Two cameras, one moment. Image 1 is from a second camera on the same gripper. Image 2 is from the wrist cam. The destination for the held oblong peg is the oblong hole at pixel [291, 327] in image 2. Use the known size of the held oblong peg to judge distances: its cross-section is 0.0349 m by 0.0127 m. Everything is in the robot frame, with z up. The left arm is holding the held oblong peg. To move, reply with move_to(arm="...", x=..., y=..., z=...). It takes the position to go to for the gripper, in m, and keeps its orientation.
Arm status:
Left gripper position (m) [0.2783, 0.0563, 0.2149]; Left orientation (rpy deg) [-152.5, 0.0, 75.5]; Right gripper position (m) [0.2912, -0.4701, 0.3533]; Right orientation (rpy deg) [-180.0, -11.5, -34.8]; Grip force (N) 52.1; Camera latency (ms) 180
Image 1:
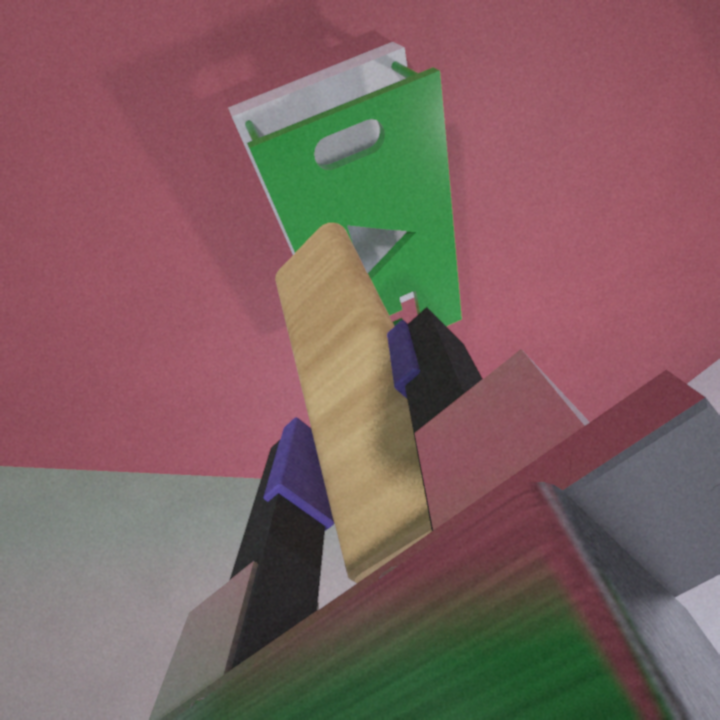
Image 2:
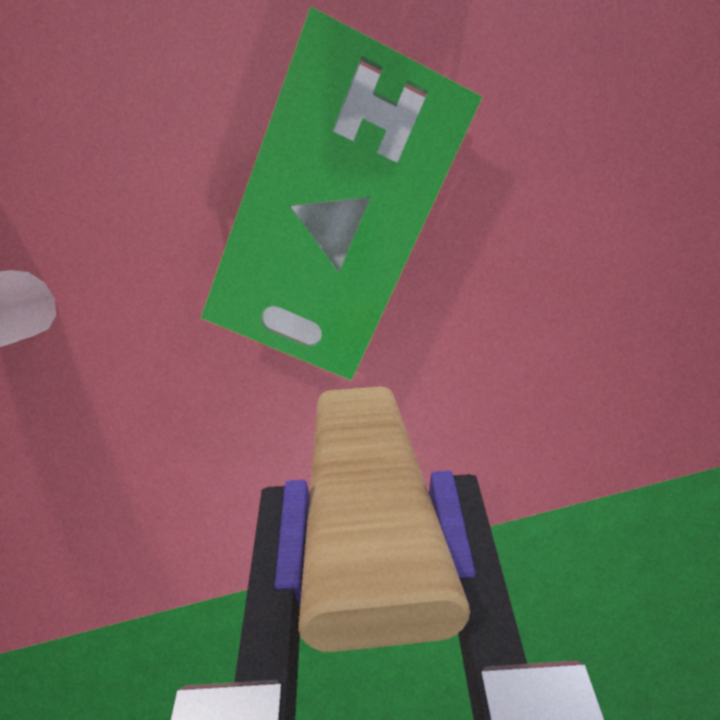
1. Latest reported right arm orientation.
[-180.0, -11.5, -34.8]
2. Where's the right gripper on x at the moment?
0.2912 m
